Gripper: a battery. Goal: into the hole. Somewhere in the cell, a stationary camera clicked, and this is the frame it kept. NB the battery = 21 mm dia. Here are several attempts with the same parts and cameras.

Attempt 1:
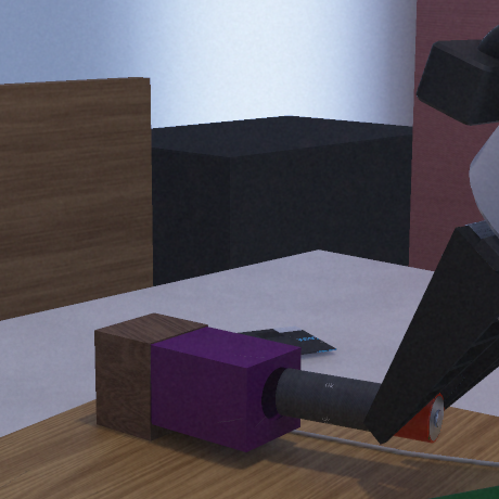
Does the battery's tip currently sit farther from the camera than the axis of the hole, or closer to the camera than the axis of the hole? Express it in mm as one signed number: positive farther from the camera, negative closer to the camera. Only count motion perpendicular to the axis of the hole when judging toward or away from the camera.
2

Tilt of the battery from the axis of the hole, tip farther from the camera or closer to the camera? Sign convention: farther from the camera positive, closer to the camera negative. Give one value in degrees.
-11

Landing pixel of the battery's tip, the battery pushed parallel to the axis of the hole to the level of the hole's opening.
[281, 390]

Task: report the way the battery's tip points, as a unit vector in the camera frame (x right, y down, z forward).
[-0.89, -0.10, 0.44]

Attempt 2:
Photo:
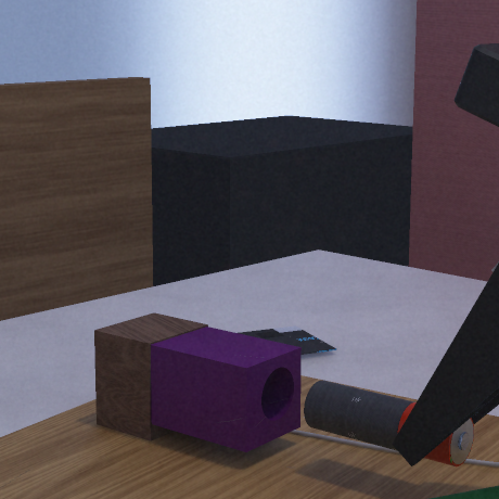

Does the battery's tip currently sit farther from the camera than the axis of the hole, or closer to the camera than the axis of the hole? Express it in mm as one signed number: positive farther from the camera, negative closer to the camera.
0

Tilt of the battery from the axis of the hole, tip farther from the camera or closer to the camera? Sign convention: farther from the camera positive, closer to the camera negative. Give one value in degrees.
0

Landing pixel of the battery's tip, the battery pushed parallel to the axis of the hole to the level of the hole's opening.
[278, 393]

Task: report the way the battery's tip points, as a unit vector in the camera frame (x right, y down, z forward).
[-0.79, -0.13, 0.60]

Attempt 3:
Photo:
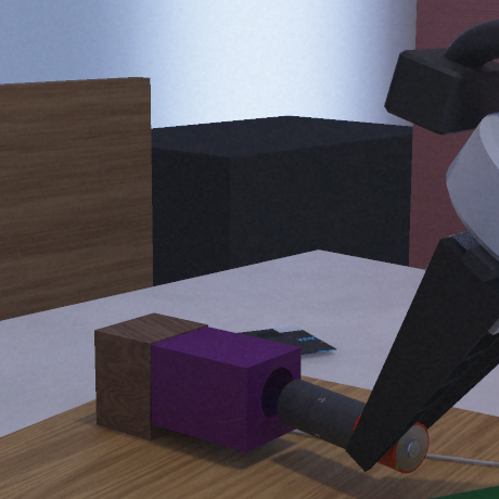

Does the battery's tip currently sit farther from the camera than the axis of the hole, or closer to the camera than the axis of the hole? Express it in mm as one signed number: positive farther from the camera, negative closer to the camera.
5

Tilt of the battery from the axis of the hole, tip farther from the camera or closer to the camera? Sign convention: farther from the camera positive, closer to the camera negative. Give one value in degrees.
11

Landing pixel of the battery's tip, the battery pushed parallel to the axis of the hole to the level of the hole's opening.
[283, 399]

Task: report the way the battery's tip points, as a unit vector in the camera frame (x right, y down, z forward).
[-0.65, -0.16, 0.74]

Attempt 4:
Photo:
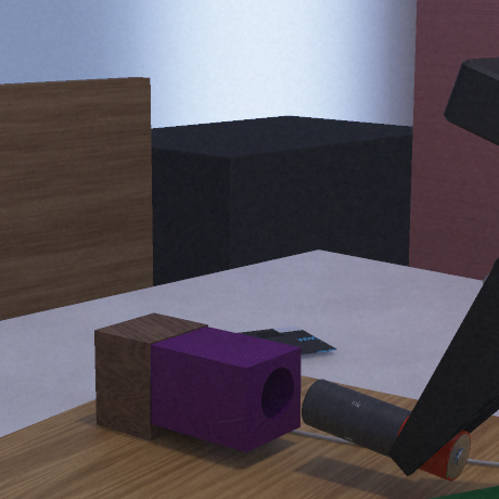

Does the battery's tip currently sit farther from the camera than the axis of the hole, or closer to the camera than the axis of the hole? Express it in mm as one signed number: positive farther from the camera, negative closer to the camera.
1

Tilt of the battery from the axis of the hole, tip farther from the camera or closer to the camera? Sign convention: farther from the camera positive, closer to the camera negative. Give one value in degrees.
-4

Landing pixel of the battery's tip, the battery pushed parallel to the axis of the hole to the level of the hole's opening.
[279, 392]

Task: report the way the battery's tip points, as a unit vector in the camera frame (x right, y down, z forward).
[-0.80, -0.24, 0.55]

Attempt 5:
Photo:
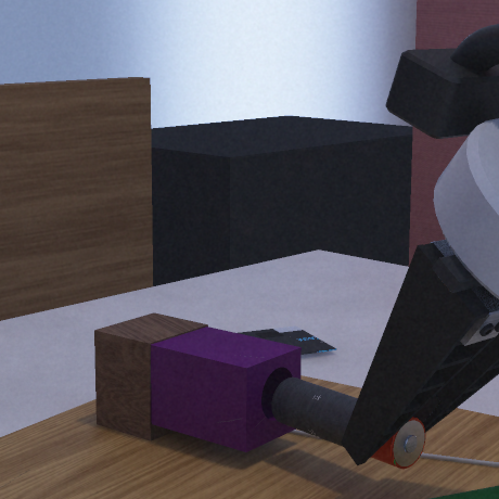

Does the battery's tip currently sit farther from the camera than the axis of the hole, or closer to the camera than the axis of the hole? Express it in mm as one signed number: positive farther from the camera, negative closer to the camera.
2

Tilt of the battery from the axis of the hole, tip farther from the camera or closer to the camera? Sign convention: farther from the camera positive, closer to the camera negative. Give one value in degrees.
9

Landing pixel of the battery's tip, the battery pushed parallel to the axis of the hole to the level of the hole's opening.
[280, 398]

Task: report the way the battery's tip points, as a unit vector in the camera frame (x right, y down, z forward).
[-0.67, -0.15, 0.73]

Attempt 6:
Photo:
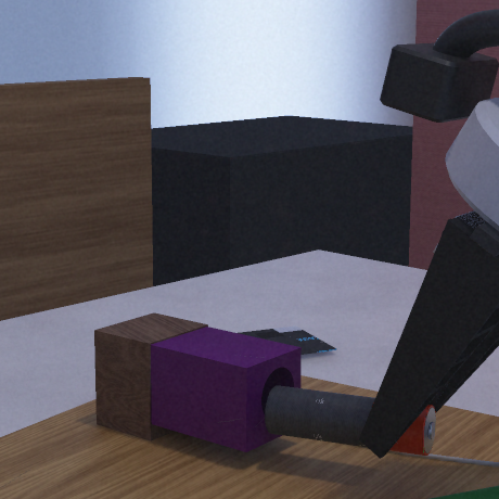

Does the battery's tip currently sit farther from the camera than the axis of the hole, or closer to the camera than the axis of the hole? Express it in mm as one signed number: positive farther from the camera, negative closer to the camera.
-5

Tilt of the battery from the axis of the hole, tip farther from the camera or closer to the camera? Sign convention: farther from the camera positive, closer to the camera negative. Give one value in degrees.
-13

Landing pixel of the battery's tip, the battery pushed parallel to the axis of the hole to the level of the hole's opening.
[267, 407]

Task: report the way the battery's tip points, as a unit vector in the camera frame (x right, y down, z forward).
[-0.92, -0.07, 0.39]

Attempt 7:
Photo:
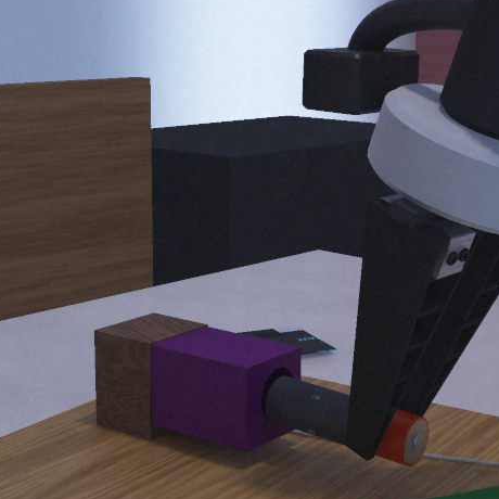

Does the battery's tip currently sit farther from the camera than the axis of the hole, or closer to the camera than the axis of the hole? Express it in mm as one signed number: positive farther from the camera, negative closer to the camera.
1

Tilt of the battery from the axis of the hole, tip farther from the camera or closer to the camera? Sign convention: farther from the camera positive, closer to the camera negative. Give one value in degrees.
-1

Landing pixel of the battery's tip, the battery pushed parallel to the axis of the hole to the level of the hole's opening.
[278, 398]

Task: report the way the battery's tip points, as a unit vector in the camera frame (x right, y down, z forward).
[-0.79, -0.17, 0.59]

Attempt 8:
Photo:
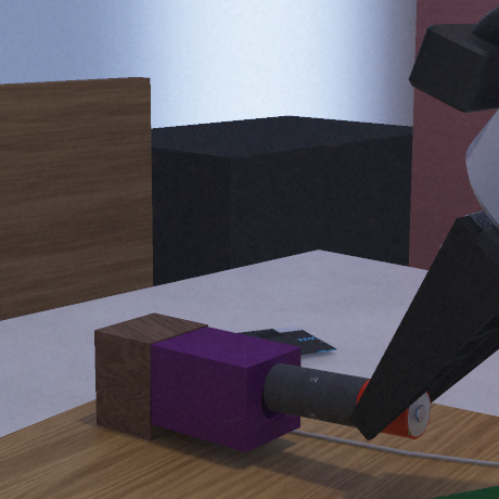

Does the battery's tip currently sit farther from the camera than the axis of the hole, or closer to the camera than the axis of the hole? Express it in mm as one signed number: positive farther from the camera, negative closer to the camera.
-6

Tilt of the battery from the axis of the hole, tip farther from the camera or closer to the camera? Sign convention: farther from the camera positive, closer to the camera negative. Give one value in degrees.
-1

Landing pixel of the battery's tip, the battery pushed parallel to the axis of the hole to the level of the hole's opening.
[271, 385]

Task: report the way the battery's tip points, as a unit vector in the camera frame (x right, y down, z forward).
[-0.81, -0.08, 0.58]
